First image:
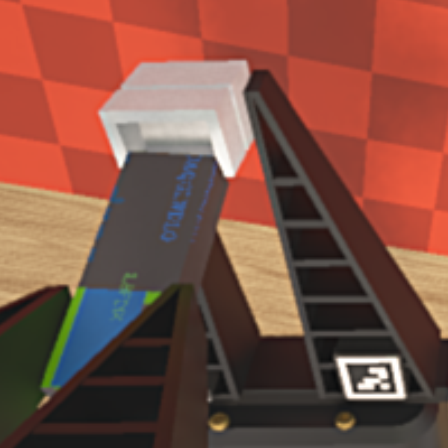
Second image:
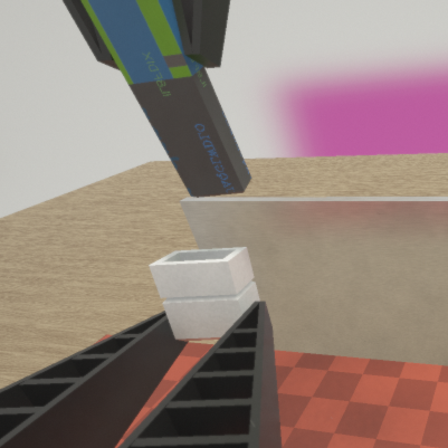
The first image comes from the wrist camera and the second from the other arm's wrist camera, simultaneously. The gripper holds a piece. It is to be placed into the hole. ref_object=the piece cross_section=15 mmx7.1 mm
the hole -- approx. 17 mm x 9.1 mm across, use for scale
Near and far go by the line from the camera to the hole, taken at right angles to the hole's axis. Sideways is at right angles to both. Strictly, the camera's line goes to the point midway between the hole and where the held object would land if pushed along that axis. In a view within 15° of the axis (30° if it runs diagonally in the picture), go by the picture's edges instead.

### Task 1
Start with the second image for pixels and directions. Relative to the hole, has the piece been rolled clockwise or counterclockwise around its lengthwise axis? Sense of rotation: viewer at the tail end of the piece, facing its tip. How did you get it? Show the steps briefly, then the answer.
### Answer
Across its tip, its midline runs from [200, 192] to [246, 188]
Matched to the hole, that would run from [200, 193] to [246, 187]
So it's rolled about 2° clockwise
=> clockwise

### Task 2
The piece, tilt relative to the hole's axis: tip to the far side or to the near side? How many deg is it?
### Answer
far side, 17°

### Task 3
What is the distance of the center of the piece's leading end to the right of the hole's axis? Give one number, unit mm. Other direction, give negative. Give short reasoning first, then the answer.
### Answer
Tip at [223, 190], hole at [200, 255]
Gap along the axis ≈ 16.3 mm
Pushed straight in, it lands at [238, 249]
Its miss has a component of 38.9 px right
Scale that way ≈ 3.79 px/mm
Offset = 38.9 / 3.79 = 10.3 mm
=> 10.3

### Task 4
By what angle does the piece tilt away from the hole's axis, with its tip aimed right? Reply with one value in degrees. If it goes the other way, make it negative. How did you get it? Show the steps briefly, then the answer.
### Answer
Tip at [223, 190]
30 mm back along its center line: [161, 64]
If it were straight, that would be at [190, 59]
The difference has a component of 30.4 px left
At about 4.83 px/mm, that's 30.4 / 4.83 = 6.3 mm
Its tail end leans asin(6.3 / 30) = 12° that way, so its tip points right
=> 12

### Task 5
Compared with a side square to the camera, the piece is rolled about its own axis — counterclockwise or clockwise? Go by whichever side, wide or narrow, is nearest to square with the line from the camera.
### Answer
clockwise
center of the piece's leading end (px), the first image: [180, 163]
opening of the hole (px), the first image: [168, 144]
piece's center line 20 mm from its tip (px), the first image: [149, 260]
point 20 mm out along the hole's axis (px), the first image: [129, 200]
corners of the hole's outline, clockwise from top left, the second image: [161, 262], [178, 252], [236, 249], [223, 259]
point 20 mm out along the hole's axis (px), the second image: [177, 180]
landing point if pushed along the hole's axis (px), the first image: [208, 120]

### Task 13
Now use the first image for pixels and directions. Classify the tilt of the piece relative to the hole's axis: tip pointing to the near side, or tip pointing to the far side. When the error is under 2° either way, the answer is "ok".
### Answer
near side

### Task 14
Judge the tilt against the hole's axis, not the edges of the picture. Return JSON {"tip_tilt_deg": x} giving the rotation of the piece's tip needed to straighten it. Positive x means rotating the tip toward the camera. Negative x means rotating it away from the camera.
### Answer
{"tip_tilt_deg": -17}
